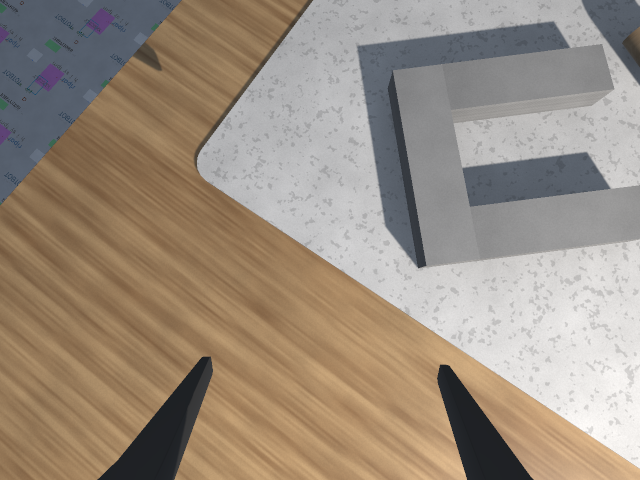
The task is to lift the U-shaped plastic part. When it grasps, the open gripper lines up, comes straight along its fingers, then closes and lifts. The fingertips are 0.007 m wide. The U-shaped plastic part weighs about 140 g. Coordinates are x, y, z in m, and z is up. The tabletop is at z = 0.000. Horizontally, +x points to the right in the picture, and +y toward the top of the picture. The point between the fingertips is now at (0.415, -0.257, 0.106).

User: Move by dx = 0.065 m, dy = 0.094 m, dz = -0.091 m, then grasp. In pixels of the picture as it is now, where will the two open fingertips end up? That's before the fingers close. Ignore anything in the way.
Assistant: (383, 163) and (497, 165)

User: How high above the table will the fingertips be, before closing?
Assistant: 0.015 m

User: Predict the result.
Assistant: It's held firmly, and lifts cleanly.
